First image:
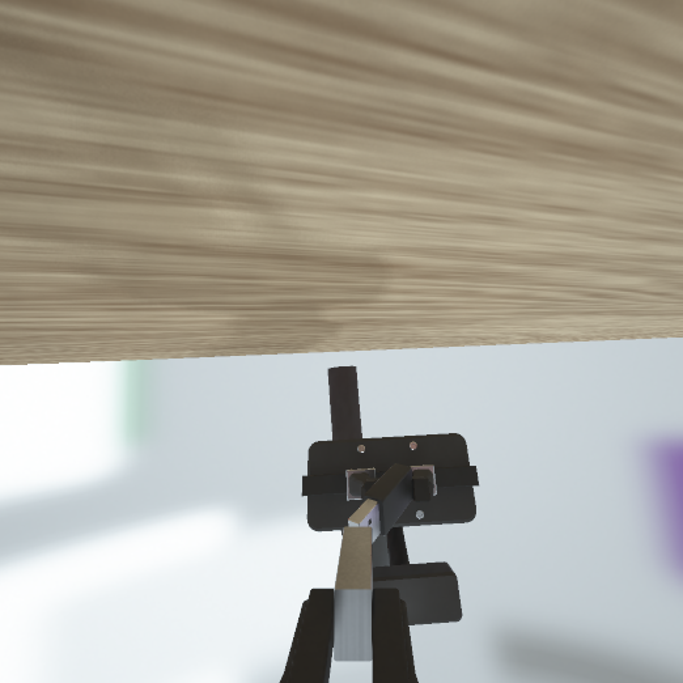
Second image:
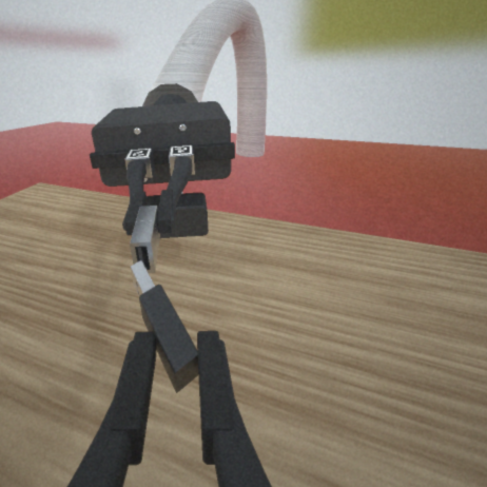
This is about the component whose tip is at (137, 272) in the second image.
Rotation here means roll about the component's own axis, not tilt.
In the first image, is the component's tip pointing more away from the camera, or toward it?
Toward
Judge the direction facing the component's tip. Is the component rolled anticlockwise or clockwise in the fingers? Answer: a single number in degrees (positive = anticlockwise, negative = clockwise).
0
